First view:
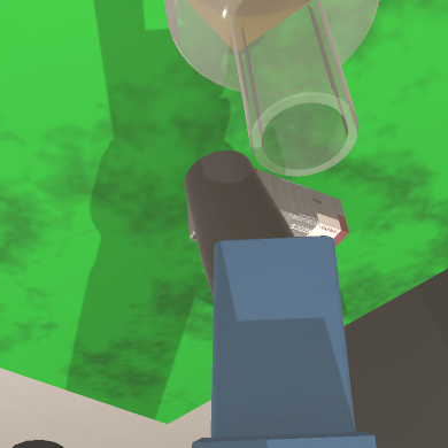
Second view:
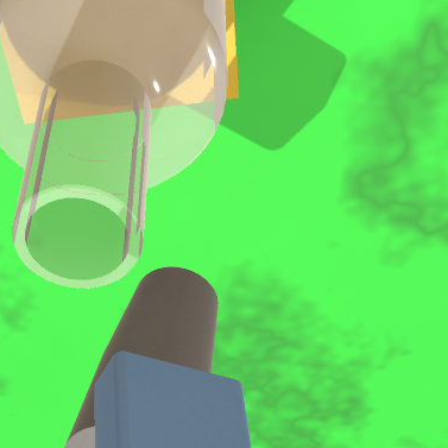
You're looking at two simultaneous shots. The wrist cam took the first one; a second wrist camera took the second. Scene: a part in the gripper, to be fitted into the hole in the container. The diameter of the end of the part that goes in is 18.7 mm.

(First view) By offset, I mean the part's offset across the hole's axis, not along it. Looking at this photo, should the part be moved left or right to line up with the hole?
It should be moved right.

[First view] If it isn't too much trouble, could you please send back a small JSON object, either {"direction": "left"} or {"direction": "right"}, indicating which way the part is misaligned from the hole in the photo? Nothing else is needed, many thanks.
{"direction": "left"}

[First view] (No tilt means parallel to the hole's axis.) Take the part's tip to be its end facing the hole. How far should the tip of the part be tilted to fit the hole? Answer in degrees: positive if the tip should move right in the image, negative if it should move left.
+11°

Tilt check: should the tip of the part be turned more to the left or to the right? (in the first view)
right

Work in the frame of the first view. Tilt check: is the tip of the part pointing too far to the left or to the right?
left
